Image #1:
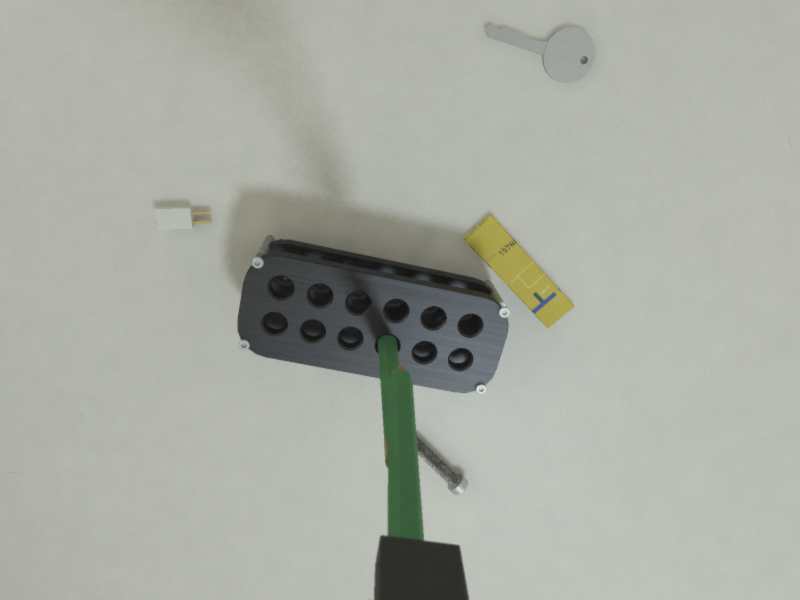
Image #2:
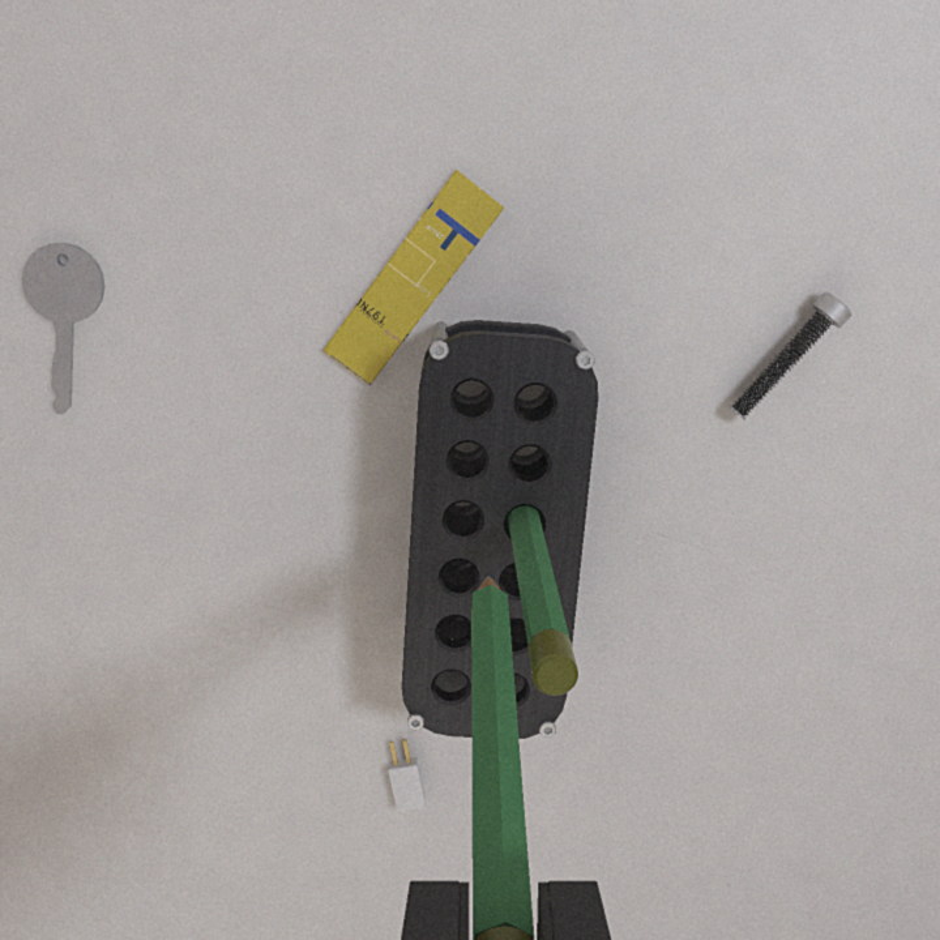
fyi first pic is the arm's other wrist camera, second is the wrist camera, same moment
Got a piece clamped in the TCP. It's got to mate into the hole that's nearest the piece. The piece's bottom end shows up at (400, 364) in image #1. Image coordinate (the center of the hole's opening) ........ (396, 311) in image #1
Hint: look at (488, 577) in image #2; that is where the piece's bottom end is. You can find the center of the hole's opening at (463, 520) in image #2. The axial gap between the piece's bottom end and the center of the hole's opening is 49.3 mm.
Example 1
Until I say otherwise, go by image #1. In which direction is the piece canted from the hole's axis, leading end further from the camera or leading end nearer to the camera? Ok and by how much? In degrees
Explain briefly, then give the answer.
If it were straight, the piece would be seen about 26° from end-on
It's seen about 24° from end-on
Its tail end leans 26 - 24 = 2° nearer to the camera, so its leading end points further from the camera
Final answer: 2° further

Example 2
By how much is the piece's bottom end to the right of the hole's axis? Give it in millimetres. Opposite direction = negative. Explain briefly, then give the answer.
Leading end at (400, 364), hole at (396, 311)
Gap along the axis ≈ 49.3 mm
Pushed straight in, it lands at (394, 322)
Its miss has a component of 3.4 px to the left
Scale that way ≈ 1.96 px/mm
Offset = 3.4 / 1.96 = 1.7 mm
Final answer: -1.7

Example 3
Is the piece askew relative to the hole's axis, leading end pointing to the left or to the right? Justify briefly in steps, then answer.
Leading end at (400, 364)
50 mm back along its center line: (401, 421)
If it were straight, that would be at (407, 423)
The difference has a component of 5.6 px to the left
At about 2.72 px/mm, that's 5.6 / 2.72 = 2.1 mm
Its tail end leans asin(2.1 / 50) = 2° that way, so its leading end points to the right
Final answer: Right

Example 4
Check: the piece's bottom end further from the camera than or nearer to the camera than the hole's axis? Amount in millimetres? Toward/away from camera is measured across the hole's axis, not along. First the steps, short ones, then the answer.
Image #1: leading end at (400, 364), hole at (396, 311)
Image #2: leading end at (488, 577), hole at (463, 520)
Let g be the gap along the axis, d the offset away from image #1's camera, and s the offset to the right in image #1
s ≈ -1.7 mm
In image #1 it looks 23.5 mm out along the axis: 0.36 g + 0.93 d + 0.01 s = 23.5
In image #2 it looks 15.9 mm out along the axis: 0.32 g - 0.24 d - 0.92 s = 15.9
Solving: g = 49.4 mm, d = 6.2 mm
Final answer: 6.2 mm further
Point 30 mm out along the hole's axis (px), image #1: (399, 334)
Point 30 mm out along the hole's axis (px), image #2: (464, 553)
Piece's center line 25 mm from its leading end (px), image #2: (490, 619)
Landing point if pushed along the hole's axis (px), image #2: (483, 520)
